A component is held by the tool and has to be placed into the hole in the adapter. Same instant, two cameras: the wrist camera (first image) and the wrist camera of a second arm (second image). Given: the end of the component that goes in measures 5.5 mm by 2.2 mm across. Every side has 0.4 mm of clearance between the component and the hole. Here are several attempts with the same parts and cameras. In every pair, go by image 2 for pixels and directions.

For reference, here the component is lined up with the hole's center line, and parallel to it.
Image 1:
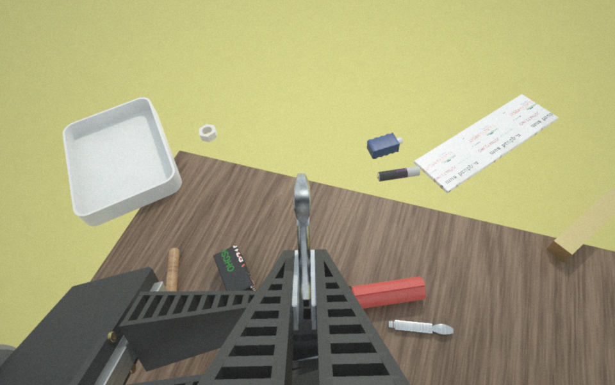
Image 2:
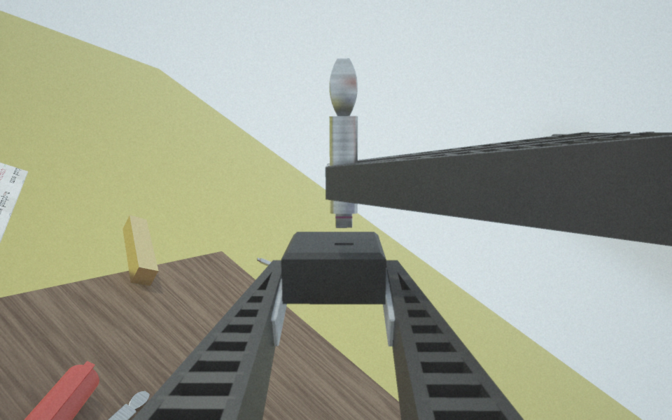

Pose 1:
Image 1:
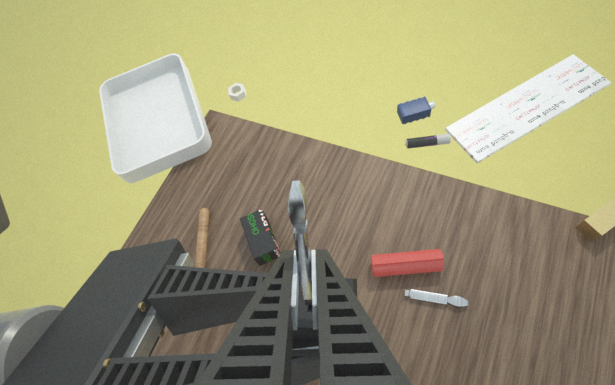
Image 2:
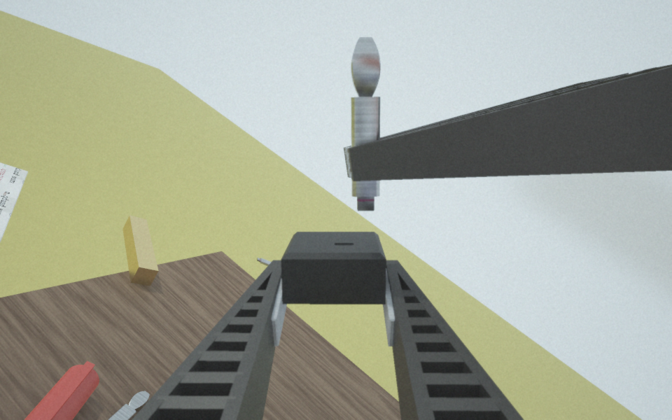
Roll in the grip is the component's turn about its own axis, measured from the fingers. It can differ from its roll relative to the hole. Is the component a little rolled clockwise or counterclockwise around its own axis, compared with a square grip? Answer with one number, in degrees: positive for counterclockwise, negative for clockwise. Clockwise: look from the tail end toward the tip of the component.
-4
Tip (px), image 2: (365, 210)
